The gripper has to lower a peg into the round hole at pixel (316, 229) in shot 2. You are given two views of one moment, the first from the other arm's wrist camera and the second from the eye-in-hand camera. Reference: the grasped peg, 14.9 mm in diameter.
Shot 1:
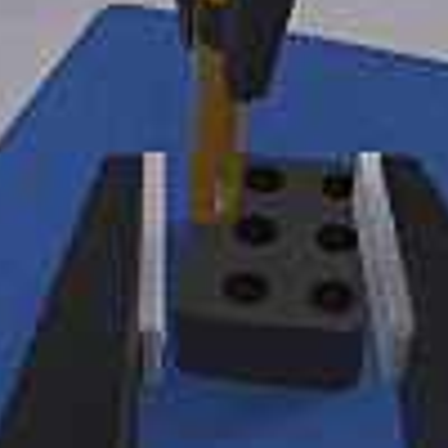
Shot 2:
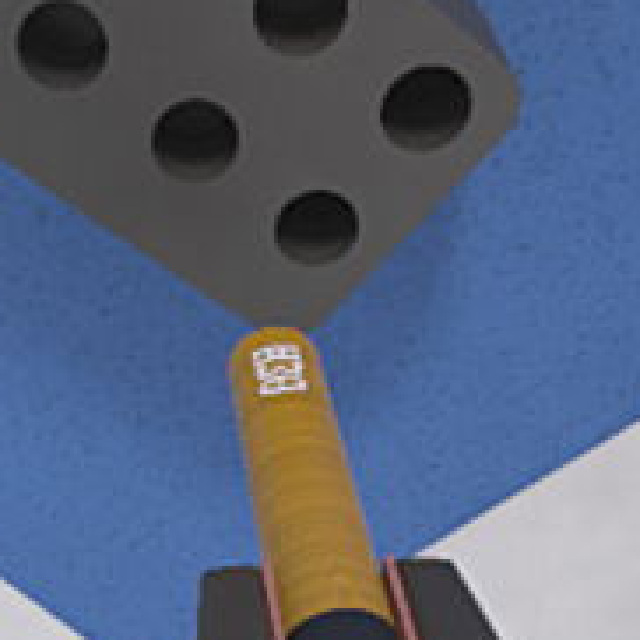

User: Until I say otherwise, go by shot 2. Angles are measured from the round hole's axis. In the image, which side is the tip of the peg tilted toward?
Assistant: Left

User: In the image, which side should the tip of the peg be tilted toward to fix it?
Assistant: Right

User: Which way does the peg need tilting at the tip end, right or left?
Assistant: Right

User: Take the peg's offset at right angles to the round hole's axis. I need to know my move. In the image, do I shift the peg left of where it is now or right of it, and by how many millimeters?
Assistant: Right of it, 10 mm

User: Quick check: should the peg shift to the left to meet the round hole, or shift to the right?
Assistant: It should shift to the right.

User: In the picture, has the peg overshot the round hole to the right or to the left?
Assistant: It has overshot to the left.

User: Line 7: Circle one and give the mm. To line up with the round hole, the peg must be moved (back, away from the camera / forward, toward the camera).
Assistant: Forward, toward the camera, 7 mm

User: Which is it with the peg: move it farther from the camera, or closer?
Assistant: Move it closer to the camera, 7 mm.
